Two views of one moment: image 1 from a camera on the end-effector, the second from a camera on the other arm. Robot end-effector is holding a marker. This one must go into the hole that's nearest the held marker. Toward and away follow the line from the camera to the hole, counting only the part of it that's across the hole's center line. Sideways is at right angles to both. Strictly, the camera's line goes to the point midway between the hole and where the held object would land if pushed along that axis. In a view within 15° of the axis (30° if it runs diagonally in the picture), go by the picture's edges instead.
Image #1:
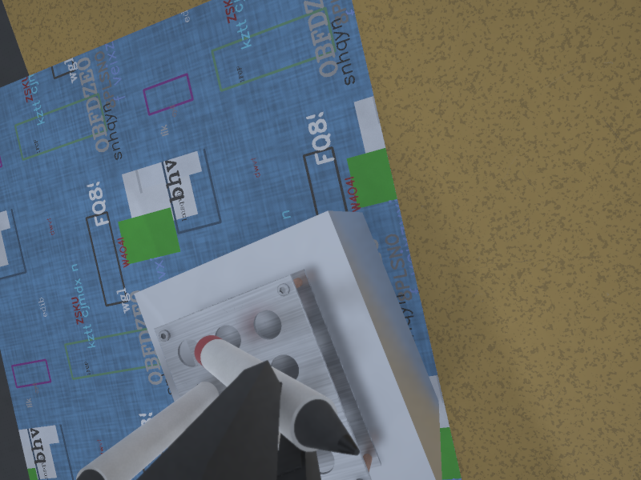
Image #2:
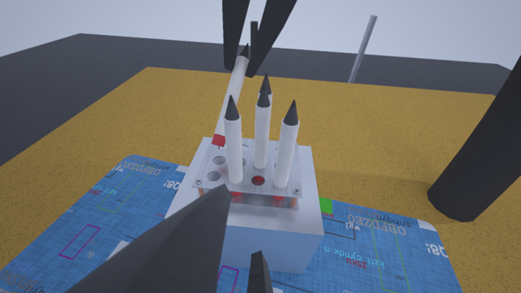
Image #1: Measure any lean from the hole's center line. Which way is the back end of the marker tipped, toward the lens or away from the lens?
Toward the lens
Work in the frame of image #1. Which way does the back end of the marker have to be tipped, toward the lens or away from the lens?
Away from the lens
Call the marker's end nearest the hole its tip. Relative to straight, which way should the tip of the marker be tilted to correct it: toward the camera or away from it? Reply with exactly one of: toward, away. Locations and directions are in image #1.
toward
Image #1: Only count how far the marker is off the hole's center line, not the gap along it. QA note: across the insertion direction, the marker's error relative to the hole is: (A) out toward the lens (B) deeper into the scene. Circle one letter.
A
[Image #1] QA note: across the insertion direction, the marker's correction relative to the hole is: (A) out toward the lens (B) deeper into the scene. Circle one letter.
B
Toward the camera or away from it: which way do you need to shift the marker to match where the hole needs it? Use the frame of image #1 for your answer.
Away
